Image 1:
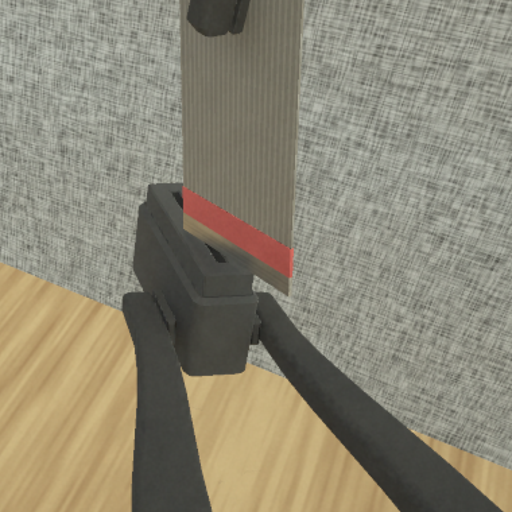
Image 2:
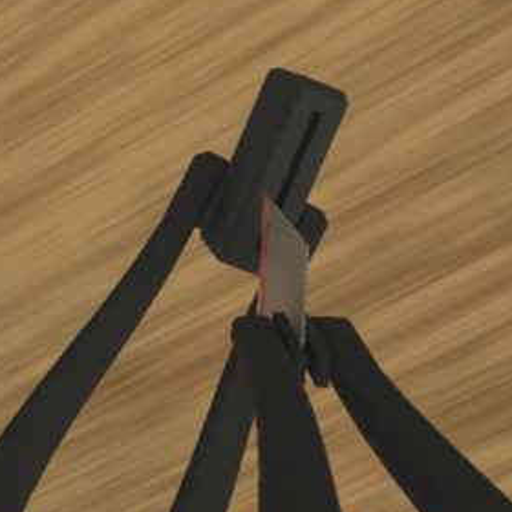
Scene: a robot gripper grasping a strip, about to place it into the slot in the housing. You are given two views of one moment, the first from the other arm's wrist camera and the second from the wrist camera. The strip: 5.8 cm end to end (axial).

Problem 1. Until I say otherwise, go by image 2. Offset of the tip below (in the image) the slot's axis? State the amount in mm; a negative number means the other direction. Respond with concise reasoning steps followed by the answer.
Tip at (261, 265), slot at (287, 182)
Gap along the axis ≈ 1.7 mm
Pushed straight in, it lands at (259, 263)
Its miss has a component of 80.4 px toward the bottom of the picture
Scale that way ≈ 4.87 px/mm
Offset = 80.4 / 4.87 = 16.5 mm
Answer: 16.5
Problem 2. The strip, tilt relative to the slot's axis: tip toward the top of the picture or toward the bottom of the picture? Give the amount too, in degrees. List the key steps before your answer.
Tip at (261, 265)
50 mm back along its center line: (294, 327)
If it were straight, that would be at (335, 344)
The difference has a component of 15.8 px toward the top of the picture
At about 6.12 px/mm, that's 15.8 / 6.12 = 2.6 mm
Its rear end leans asin(2.6 / 50) = 3° that way, so its tip points toward the bottom of the picture
Answer: 3 degrees down
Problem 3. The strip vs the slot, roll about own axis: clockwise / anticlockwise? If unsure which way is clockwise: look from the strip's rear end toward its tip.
anticlockwise
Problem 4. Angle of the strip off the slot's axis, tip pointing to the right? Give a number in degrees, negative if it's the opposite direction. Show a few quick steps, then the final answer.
Tip at (261, 265)
50 mm back along its center line: (294, 327)
If it were straight, that would be at (335, 344)
The difference has a component of 40.1 px to the left
At about 6.29 px/mm, that's 40.1 / 6.29 = 6.4 mm
Its rear end leans asin(6.4 / 50) = 7° that way, so its tip points to the right
Answer: 7
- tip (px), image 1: (233, 259)
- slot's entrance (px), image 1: (196, 223)
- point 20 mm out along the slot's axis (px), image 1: (208, 136)
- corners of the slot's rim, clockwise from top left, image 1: (170, 190), (178, 190), (227, 261), (218, 262)
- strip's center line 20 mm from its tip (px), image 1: (234, 167)
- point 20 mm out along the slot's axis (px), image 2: (316, 201)
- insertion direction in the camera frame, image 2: [-0.03, -0.15, 0.99]
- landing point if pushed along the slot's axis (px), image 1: (232, 267)
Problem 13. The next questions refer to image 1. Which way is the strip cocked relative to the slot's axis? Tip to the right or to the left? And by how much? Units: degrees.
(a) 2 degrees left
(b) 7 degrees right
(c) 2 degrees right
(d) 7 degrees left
b
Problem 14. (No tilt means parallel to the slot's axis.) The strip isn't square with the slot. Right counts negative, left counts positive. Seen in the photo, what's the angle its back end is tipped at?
7°
